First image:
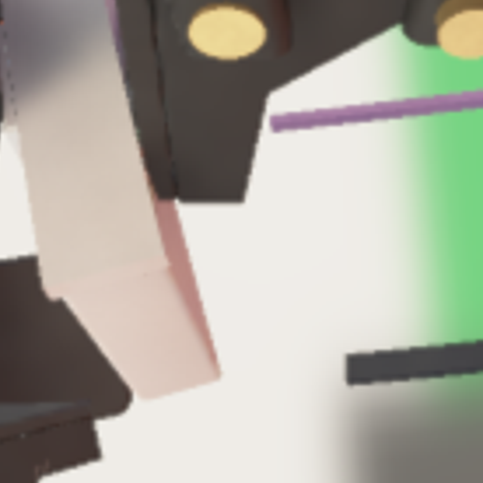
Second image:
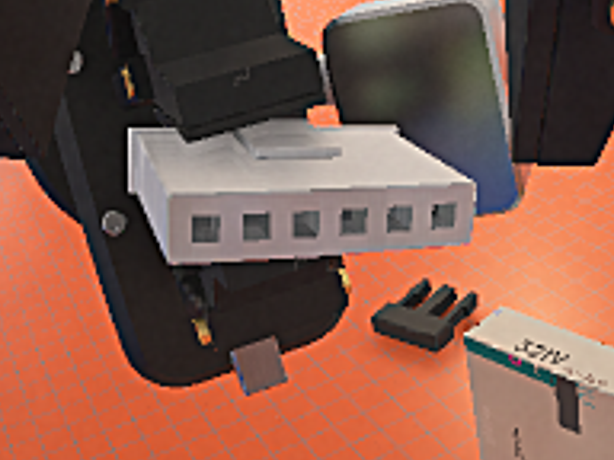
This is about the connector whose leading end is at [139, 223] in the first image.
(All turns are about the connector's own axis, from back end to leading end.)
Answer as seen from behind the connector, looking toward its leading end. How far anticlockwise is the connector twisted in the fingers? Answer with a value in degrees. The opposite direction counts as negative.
15

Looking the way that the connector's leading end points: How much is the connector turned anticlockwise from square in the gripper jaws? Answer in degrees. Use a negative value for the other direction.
15

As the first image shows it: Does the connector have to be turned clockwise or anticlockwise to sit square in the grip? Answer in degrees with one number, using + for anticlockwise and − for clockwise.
-15

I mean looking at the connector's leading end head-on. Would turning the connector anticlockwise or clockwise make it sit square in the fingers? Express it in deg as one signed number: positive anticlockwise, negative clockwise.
15
